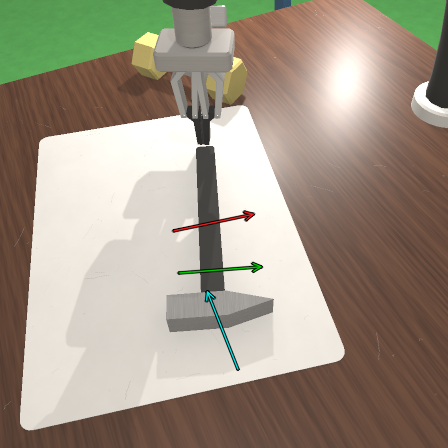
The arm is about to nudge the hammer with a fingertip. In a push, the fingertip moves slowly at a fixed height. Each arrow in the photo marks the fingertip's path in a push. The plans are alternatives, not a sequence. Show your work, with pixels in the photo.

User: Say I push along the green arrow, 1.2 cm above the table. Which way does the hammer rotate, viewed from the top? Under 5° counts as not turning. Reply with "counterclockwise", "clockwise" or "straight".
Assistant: Center of mass: (210, 297)
Path: (178, 272) to (260, 266)
Looking along the push, its line passes 3.3 cm left of the center of mass.
Pushing on the left turns it clockwise.
Answer: clockwise

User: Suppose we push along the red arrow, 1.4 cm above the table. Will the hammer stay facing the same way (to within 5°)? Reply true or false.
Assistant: Center of mass: (210, 297)
Path: (173, 230) to (253, 214)
Looking along the push, its line passes 9.5 cm left of the center of mass.
Pushing on the left turns it clockwise.
Answer: false
